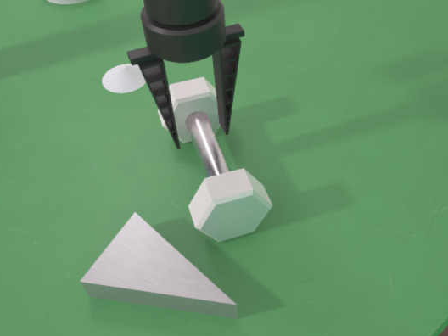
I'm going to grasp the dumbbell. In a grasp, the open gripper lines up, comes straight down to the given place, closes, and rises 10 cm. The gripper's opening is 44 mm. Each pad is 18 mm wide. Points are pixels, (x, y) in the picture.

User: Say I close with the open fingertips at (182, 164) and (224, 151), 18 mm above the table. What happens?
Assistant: It's held firmly, and lifts cleanly.
